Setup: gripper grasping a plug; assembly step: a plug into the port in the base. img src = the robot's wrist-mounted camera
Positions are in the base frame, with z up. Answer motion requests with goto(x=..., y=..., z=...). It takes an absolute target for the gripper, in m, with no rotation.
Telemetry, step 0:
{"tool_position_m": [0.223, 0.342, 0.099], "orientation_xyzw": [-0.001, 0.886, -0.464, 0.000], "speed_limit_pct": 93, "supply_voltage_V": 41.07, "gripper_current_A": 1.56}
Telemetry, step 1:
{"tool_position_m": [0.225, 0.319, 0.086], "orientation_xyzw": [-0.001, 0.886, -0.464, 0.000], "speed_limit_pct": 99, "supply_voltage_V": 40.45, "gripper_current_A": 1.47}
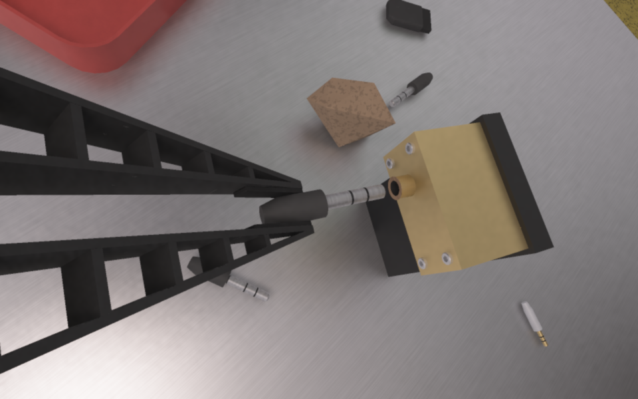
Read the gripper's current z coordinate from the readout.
0.086
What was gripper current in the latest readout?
1.47 A
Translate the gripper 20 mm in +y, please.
goto(x=0.225, y=0.339, z=0.086)
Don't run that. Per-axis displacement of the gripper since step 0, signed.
[0.002, -0.023, -0.013]
